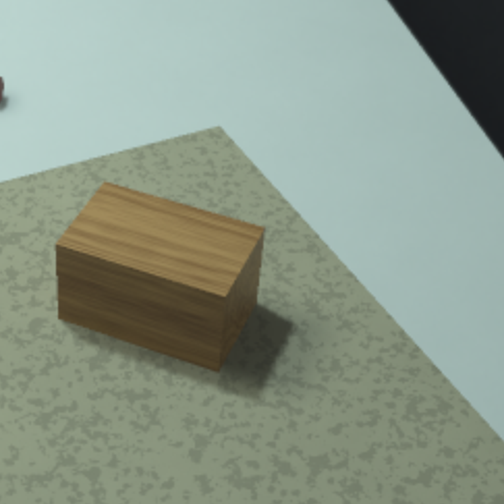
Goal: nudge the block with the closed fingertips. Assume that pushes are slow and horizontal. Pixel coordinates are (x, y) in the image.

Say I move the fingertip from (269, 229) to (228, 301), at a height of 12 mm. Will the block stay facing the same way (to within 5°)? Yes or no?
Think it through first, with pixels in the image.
In the image, it goes mostly down.
The center of mass is at (159, 274). Projected to the push's height, it's at (159, 292).
The push's line passes right of the center of mass.
Pushing down, right of the center of mass, turns it clockwise.
Answer: No
